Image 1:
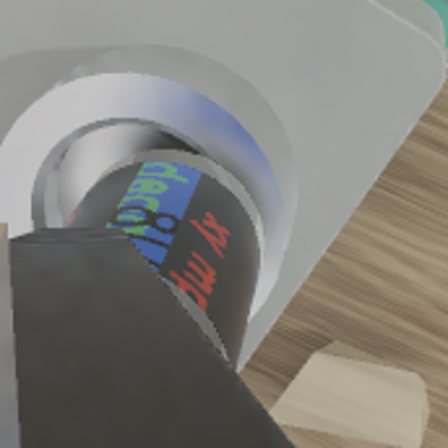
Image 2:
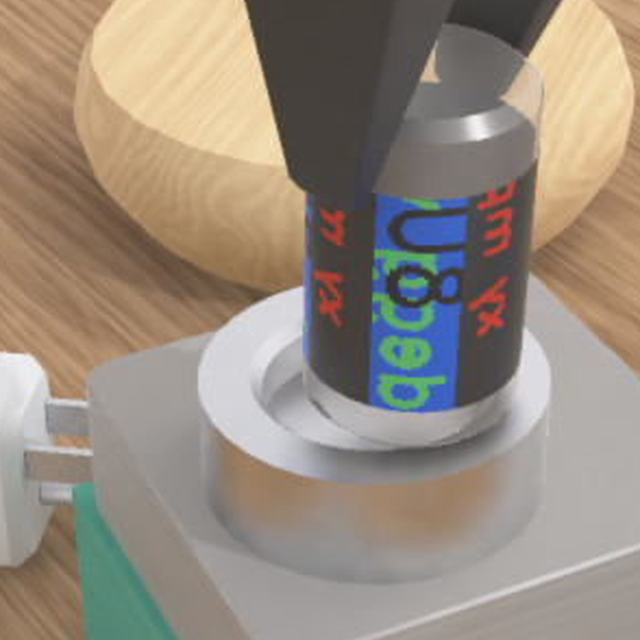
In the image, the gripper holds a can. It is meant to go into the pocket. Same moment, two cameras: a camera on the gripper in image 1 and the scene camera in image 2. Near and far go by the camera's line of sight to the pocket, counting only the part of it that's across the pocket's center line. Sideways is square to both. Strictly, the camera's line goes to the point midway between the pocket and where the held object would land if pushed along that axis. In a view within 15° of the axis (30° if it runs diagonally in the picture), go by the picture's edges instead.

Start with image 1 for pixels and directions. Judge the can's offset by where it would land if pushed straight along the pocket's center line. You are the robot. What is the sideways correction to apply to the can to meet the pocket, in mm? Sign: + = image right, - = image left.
-6 mm
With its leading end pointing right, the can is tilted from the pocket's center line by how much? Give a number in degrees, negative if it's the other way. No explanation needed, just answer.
-2
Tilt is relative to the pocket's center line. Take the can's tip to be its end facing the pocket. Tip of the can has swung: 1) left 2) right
1
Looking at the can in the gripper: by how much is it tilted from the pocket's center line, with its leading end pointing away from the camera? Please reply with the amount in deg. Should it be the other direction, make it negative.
+1
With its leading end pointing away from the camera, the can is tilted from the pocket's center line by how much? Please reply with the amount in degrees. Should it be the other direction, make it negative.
+1
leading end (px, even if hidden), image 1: (172, 232)
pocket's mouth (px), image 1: (133, 220)
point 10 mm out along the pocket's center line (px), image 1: (115, 249)
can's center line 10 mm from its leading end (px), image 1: (159, 262)
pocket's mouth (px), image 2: (373, 374)
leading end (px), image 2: (409, 390)
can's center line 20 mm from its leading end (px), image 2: (416, 263)
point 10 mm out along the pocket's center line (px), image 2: (374, 311)
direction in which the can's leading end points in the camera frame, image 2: [-0.02, 0.83, 0.56]
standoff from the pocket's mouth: 0.001 m
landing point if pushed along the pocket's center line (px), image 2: (409, 393)
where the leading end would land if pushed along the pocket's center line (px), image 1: (173, 230)
